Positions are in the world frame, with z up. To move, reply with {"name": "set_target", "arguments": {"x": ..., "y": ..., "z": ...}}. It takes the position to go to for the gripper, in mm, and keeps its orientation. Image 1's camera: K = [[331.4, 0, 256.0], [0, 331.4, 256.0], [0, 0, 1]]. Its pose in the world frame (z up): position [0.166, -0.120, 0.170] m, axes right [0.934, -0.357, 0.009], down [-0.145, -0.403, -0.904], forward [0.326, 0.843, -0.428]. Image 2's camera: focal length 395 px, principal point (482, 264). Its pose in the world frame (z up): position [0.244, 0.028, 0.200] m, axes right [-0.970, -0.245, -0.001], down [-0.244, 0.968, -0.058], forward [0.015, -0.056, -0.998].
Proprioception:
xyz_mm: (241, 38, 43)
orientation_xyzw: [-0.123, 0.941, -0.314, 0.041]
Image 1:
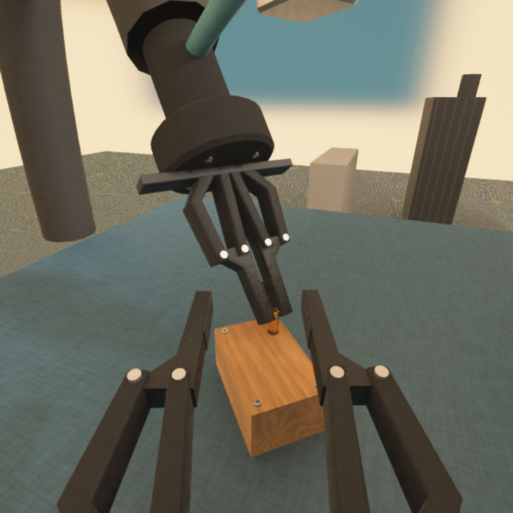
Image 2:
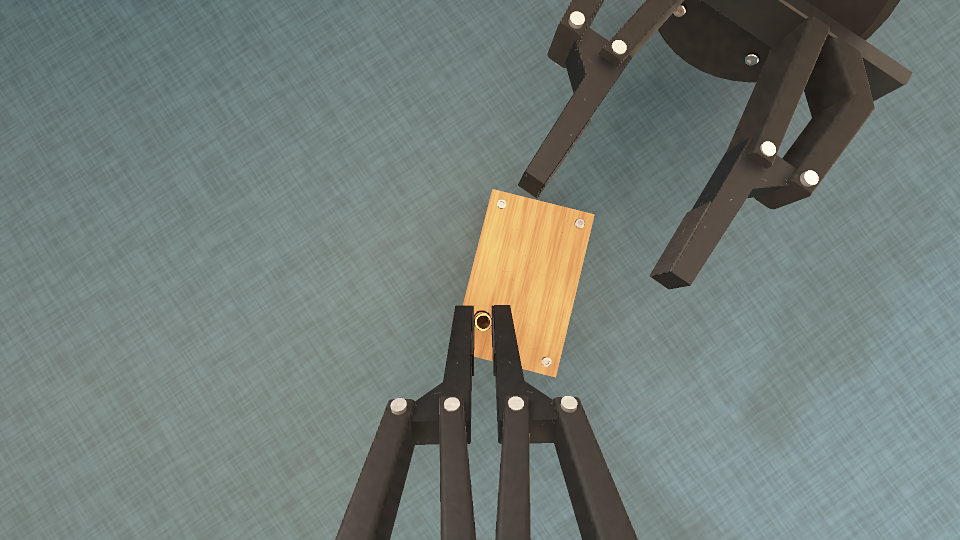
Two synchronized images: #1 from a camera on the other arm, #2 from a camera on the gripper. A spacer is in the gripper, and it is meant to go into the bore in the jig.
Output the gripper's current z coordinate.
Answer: 43 mm
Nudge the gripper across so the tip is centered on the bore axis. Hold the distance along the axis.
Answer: {"name": "set_target", "arguments": {"x": 241, "y": 38, "z": 43}}
